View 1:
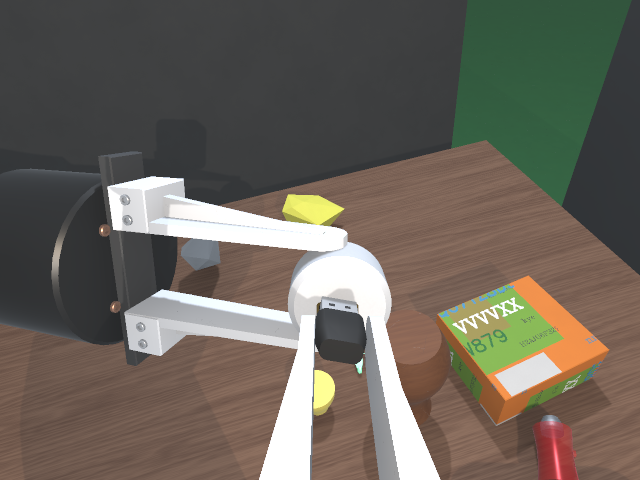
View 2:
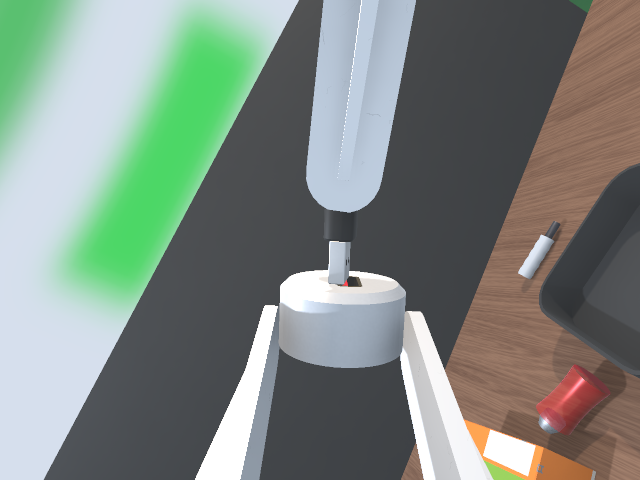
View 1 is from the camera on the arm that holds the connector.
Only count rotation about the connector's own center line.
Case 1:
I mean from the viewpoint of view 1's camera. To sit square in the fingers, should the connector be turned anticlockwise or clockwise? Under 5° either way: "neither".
Anticlockwise

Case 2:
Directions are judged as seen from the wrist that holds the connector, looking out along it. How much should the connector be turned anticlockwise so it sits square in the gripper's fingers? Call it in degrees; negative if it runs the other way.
+10

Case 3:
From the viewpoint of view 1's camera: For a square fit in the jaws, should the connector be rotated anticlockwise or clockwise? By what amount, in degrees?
Anticlockwise, 10°

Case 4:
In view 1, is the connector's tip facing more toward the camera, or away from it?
Away

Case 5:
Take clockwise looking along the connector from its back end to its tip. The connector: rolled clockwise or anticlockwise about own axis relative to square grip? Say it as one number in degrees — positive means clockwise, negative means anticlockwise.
+10
